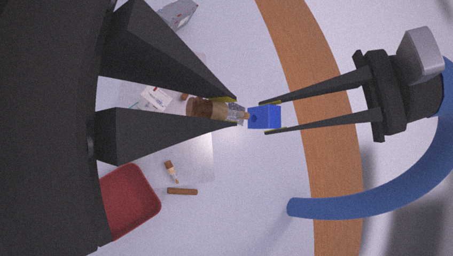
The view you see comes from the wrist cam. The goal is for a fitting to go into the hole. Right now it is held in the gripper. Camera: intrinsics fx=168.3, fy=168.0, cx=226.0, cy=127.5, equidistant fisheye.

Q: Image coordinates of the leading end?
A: [247, 115]
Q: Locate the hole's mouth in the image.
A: [253, 118]
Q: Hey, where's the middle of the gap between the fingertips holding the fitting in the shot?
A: [228, 112]
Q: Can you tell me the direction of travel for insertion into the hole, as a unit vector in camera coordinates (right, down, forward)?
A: [0.85, 0.01, 0.52]
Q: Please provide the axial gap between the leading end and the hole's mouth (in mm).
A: 8.7
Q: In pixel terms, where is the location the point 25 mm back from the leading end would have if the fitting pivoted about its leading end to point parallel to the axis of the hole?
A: [223, 114]
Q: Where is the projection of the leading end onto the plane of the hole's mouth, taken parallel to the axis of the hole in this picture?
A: [254, 116]
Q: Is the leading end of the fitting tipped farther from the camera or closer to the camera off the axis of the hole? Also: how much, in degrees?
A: 0.6° closer
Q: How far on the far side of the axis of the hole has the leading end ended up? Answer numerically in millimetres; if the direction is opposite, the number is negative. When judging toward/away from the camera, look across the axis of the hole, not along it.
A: -1.0
